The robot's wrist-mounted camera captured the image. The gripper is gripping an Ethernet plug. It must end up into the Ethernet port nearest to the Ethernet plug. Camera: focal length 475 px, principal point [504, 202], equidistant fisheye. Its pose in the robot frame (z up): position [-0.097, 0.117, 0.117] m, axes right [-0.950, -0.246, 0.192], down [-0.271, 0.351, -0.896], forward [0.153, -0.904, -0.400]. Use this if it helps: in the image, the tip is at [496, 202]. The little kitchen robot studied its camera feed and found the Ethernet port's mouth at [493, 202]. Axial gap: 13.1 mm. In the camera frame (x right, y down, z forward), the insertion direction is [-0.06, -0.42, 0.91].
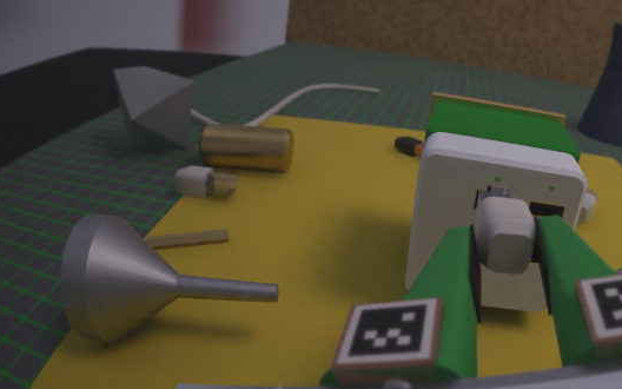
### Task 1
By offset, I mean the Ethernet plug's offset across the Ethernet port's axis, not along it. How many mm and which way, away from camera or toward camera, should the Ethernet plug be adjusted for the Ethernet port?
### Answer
5.8 mm away from the camera.
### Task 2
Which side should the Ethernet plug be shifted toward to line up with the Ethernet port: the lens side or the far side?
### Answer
the far side
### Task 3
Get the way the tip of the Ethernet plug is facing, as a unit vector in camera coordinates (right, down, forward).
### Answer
[-0.11, -0.35, 0.93]
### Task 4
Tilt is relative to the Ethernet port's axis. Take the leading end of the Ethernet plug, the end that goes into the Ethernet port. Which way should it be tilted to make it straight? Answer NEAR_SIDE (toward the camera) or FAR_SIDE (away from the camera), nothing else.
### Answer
NEAR_SIDE
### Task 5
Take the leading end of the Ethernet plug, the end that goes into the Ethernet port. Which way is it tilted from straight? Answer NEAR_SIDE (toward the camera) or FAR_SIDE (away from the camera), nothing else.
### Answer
FAR_SIDE
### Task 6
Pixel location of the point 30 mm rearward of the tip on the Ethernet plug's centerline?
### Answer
[507, 245]
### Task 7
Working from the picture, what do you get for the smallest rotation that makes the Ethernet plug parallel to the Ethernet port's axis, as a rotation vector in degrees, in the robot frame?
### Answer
[-4, -1, -2]
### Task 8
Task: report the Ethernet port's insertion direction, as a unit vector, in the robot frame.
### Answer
[0.30, -0.95, 0.00]
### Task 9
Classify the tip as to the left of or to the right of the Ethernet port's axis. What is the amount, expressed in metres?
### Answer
right, 0.0011 m
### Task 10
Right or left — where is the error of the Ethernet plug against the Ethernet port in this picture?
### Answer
Right
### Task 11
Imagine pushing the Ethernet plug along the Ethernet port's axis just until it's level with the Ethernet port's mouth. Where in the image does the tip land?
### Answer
[494, 186]
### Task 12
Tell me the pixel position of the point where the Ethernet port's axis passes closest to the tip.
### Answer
[494, 219]
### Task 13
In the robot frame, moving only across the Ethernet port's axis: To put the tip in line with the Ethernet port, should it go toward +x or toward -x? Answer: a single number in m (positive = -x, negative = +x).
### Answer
+0.0004
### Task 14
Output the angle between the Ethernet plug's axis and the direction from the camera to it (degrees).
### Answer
21.3°
